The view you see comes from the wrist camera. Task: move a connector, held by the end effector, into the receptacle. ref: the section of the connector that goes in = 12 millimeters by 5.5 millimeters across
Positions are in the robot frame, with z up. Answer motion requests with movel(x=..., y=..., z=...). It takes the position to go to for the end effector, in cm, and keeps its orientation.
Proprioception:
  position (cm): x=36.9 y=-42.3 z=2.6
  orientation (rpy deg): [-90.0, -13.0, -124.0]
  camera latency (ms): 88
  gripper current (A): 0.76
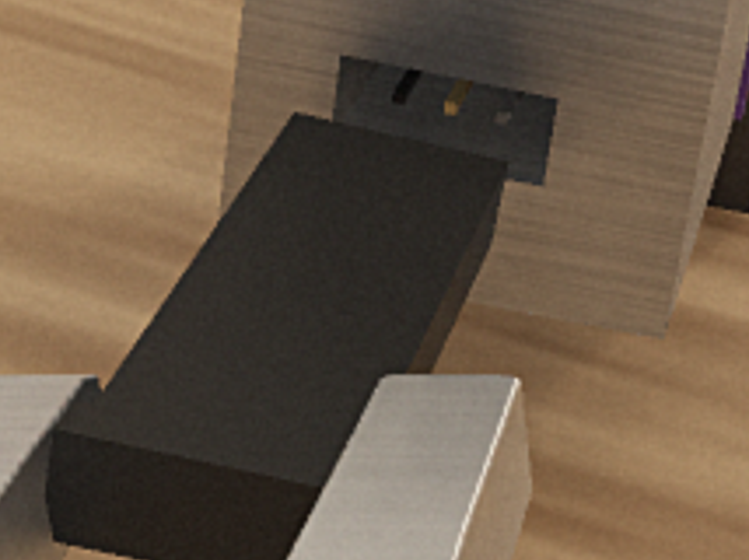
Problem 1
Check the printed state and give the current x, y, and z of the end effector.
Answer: x=36.9 y=-42.3 z=2.6
